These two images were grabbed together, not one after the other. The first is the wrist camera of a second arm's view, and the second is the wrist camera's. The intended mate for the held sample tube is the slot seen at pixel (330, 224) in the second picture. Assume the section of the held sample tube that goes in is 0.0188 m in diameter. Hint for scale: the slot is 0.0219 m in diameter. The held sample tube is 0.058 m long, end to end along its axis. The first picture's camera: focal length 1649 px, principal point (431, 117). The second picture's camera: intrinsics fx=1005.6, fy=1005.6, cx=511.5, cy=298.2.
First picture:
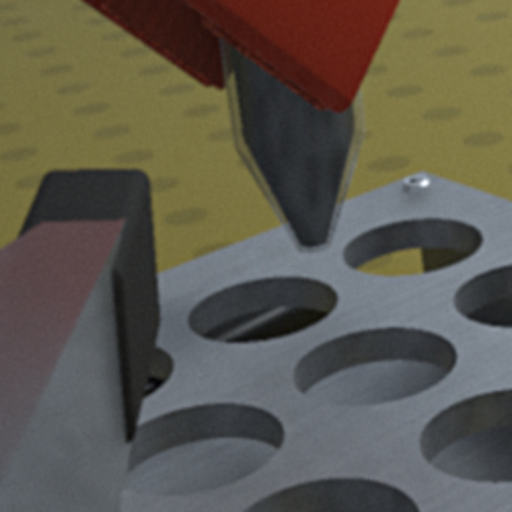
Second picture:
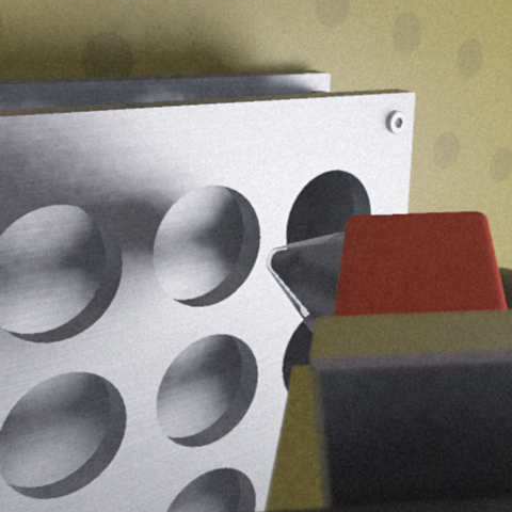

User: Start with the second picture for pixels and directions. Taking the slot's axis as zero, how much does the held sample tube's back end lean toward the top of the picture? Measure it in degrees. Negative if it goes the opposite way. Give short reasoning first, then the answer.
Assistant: Leading end at (276, 259)
10 mm back along its center line: (314, 274)
If it were straight, that would be at (313, 274)
The difference has a component of 0.7 px toward the top of the picture
At about 5.86 px/mm, that's 0.7 / 5.86 = 0.1 mm
Its back end leans asin(0.1 / 10) = 1° that way, so its leading end points toward the bottom of the picture
=> 1

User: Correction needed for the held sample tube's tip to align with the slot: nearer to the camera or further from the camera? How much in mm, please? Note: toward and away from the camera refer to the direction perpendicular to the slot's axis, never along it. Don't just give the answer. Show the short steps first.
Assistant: The second picture: leading end at (276, 259), slot at (330, 224)
The first picture: leading end at (314, 247), slot at (412, 246)
Let g be the gap along the axis, d the offset away from the second picture's camera, and s the offset downward in the second picture
s ≈ 9.6 mm
In the second picture it looks -6.8 mm out along the axis: 0.7 g + 0.72 d - 0.02 s = -6.8
In the first picture it looks -14.2 mm across the axis (right is positive): 0.98 d + 0.17 s = -14.2
Solving: g = 7.2 mm, d = -16.2 mm
=> 16.2 mm further

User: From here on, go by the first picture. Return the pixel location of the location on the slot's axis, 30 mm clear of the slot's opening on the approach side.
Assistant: (387, 59)

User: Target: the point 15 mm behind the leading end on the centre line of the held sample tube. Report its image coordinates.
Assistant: (301, 149)

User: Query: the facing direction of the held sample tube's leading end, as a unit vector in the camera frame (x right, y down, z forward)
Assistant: [0.10, 0.95, 0.30]

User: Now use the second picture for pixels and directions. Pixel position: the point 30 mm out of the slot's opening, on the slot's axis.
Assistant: (444, 265)

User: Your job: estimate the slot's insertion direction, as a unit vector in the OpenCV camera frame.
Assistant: [-0.77, -0.28, 0.57]

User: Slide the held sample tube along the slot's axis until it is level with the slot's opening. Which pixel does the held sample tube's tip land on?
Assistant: (251, 249)

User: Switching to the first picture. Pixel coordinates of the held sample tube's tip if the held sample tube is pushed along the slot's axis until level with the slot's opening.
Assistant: (320, 291)
